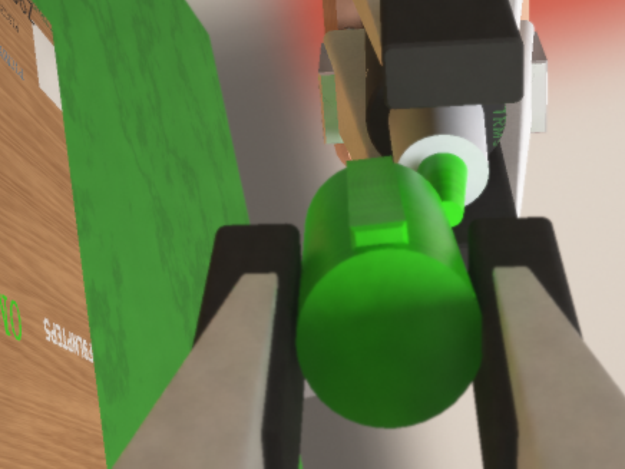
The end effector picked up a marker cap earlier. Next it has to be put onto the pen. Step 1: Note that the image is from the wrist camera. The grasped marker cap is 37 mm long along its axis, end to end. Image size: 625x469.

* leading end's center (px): (376, 229)
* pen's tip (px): (446, 214)
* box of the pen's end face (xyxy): [430, 201, 463, 227]
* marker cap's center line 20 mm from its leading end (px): (382, 281)
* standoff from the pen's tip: 3.8 mm
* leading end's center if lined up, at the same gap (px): (448, 231)
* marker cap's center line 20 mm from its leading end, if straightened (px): (378, 332)
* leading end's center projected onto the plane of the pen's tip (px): (375, 212)
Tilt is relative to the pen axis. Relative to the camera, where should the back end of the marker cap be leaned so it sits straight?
Away from the camera
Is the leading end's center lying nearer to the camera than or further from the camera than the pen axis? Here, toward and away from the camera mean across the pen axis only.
nearer
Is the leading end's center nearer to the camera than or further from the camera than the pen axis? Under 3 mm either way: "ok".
ok
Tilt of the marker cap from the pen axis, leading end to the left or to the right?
left
